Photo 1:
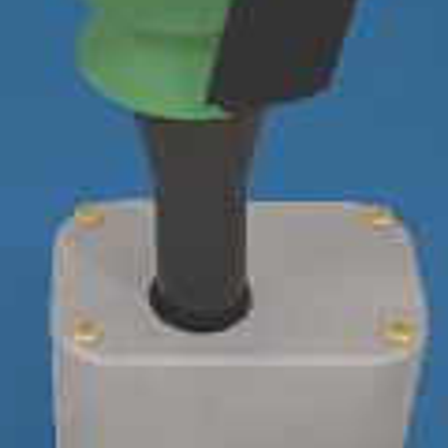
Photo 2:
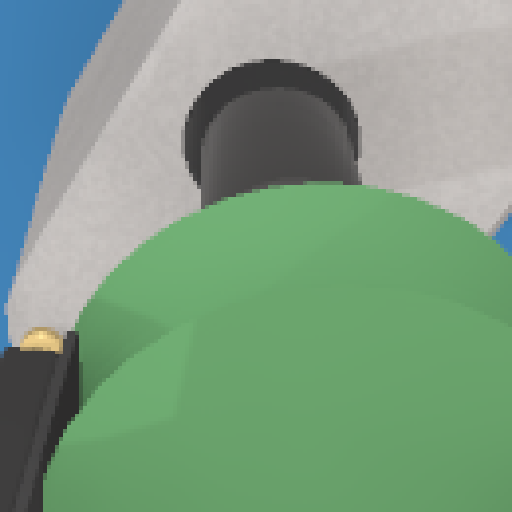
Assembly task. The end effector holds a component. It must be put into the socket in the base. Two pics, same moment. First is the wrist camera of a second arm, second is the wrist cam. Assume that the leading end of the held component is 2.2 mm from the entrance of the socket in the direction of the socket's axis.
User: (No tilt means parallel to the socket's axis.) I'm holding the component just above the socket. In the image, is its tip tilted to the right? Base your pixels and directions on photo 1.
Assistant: Yes
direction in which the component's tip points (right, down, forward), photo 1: [0.00, 0.71, 0.70]
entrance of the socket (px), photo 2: [272, 142]
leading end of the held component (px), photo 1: [201, 283]
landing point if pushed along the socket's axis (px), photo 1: [201, 293]
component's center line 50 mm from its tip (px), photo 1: [197, 9]
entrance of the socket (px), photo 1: [200, 296]
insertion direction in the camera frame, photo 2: [-0.04, -0.48, 0.88]
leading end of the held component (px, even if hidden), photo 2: [276, 156]
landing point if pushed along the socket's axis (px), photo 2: [275, 146]
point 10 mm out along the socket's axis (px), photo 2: [273, 190]

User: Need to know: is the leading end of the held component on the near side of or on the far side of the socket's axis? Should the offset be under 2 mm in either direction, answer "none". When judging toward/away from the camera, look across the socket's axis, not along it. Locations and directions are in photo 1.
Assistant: none
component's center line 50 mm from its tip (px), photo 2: [322, 475]

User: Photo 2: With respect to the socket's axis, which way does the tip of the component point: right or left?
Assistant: left

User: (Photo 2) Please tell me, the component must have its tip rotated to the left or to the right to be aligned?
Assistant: To the right.
